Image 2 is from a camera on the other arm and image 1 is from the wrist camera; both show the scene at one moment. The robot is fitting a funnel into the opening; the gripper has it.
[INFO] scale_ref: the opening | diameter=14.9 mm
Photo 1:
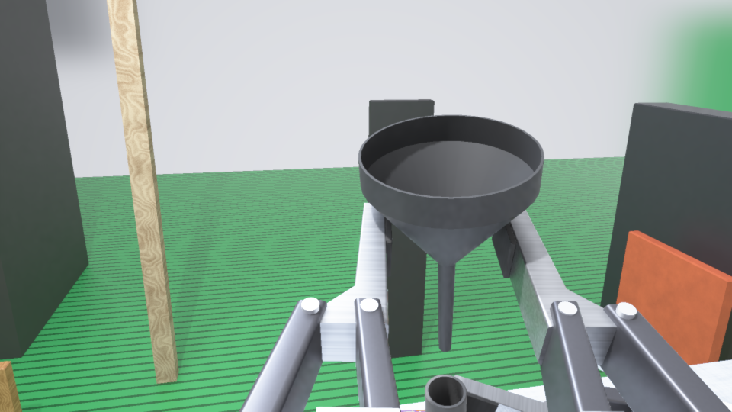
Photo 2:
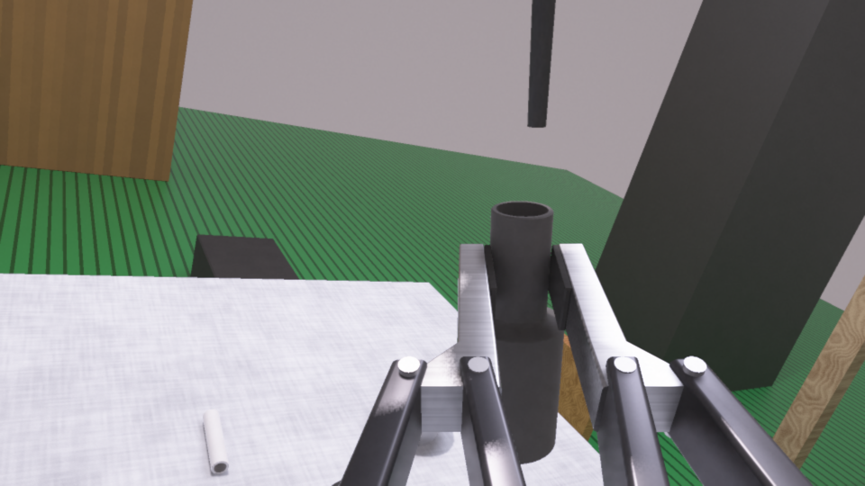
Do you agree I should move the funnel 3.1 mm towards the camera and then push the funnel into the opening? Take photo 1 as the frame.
Yes. It's already straight, so go ahead.

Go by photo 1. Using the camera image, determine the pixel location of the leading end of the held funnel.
x=445, y=346

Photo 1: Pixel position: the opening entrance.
x=445, y=390

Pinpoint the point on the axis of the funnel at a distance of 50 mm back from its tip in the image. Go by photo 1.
x=446, y=248

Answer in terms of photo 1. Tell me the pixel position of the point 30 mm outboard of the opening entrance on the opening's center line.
x=446, y=341

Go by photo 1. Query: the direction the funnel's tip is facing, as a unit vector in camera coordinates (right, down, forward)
[0.07, 0.84, 0.54]

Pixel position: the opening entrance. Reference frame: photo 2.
x=522, y=209

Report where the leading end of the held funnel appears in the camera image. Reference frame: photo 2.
x=536, y=126

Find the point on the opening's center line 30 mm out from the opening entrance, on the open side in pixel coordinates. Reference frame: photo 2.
x=527, y=102

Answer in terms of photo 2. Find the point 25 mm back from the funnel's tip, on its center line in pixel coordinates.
x=542, y=30

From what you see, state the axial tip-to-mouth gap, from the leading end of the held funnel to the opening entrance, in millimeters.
23.3 mm

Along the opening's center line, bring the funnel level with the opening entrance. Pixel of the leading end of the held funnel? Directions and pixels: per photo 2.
x=532, y=207

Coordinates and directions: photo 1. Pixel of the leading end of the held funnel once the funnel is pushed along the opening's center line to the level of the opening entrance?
x=444, y=384
